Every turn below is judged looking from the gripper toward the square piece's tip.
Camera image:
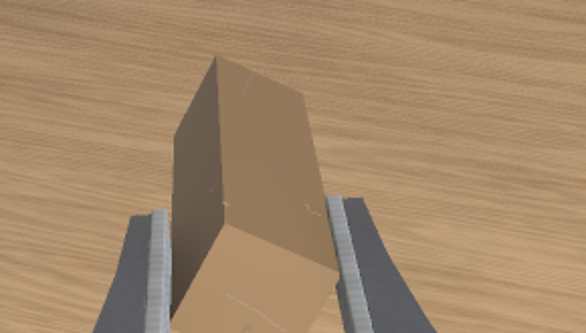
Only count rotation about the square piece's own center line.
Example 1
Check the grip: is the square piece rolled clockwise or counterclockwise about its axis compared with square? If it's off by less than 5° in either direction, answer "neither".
clockwise
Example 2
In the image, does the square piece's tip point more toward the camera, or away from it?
away
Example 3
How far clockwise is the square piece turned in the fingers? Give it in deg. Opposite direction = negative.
31
